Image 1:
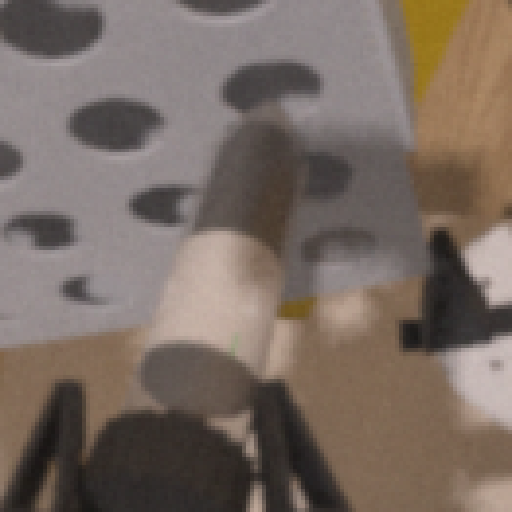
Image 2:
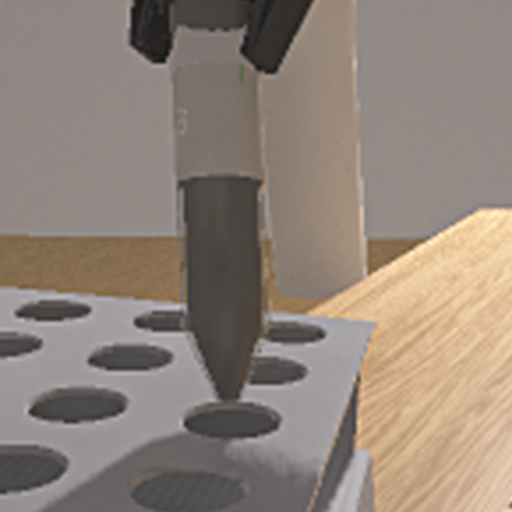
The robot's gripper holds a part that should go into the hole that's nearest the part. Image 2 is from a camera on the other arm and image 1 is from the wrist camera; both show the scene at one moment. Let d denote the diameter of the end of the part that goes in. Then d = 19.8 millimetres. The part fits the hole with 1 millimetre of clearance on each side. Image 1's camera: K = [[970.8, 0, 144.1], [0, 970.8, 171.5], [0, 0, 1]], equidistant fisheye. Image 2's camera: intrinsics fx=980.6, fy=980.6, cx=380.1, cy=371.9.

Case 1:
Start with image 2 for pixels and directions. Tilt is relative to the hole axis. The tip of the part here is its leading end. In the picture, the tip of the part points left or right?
right
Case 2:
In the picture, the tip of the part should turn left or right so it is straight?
left
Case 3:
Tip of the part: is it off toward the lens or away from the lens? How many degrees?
Toward the lens, 21.1°
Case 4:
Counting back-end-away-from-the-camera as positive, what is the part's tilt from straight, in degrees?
21.1 degrees
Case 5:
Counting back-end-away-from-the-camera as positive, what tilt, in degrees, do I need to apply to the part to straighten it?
-21.1 degrees
